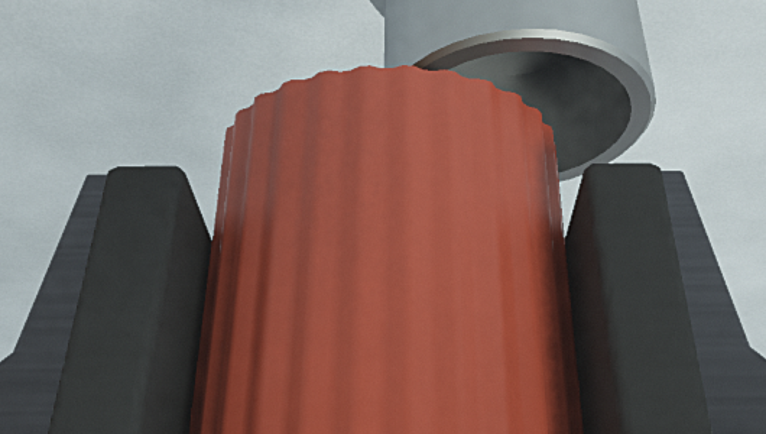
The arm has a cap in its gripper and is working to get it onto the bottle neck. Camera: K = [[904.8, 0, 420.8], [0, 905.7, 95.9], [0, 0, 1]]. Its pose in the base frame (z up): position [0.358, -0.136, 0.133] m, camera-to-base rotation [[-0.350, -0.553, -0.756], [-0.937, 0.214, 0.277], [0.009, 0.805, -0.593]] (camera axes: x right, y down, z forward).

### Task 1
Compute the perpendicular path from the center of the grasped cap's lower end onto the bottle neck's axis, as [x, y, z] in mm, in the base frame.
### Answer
[-1.9, -11.4, 0.0]

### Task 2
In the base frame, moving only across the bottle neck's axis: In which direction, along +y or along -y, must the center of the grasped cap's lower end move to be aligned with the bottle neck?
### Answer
-y

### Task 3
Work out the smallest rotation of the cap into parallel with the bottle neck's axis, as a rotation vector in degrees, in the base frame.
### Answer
[2, 4, 0]

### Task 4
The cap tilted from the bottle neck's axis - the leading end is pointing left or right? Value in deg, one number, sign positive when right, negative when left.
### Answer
0

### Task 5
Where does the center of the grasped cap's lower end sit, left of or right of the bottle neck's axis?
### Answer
Left

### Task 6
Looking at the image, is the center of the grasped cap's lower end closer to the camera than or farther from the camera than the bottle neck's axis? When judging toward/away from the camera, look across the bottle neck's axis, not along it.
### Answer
Farther

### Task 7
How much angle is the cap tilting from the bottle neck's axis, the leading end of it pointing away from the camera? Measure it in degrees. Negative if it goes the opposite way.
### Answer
-4

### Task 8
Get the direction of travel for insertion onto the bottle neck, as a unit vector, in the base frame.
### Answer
[0.00, 0.00, -1.00]

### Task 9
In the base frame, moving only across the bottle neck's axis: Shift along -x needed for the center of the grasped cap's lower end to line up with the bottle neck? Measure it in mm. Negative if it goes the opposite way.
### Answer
1.9
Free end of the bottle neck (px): [518, 121]
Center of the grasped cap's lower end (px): [390, 156]
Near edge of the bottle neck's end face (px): [523, 37]
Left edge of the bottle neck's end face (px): [388, 126]
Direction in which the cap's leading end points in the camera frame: [-0.01, -0.85, 0.53]
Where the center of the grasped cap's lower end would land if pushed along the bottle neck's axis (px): [390, 136]
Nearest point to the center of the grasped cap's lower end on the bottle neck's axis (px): [520, 141]
